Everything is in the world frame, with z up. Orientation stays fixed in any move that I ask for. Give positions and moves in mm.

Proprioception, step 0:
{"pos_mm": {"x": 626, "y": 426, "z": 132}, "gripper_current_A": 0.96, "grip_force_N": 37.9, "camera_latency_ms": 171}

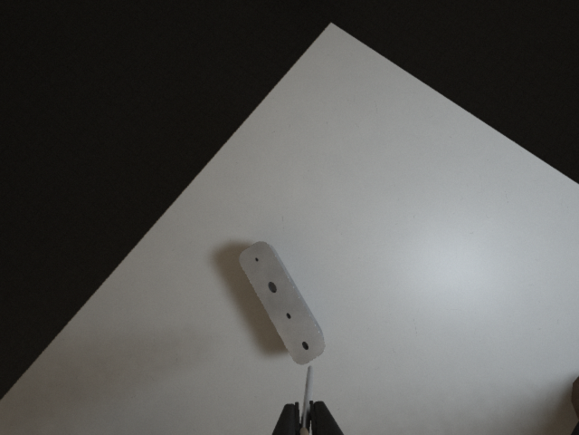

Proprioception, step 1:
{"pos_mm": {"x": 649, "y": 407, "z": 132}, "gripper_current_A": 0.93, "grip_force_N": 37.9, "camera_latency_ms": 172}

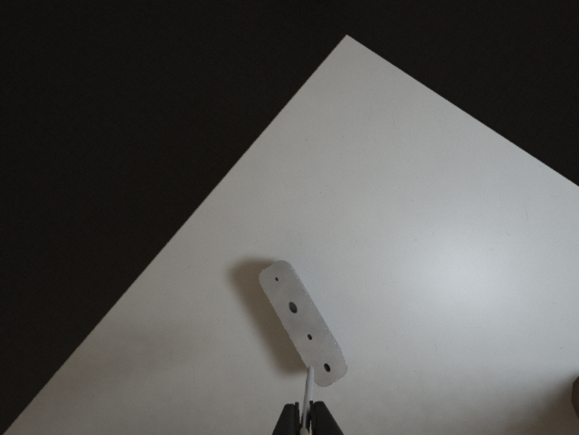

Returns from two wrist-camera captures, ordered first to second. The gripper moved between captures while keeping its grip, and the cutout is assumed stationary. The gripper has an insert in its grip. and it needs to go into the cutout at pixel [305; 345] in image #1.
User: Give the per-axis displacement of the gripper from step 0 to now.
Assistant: {"x": 23, "y": -19, "z": 0}
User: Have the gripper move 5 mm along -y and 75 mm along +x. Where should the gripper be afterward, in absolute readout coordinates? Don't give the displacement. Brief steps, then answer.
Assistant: Now at {"x": 649, "y": 407, "z": 132}
Move by {"x": 75, "y": -5, "z": 0}
x: 649 + 75 = 724
y: 407 - 5 = 402
z: 132 + 0 = 132
Final answer: {"x": 724, "y": 402, "z": 132}
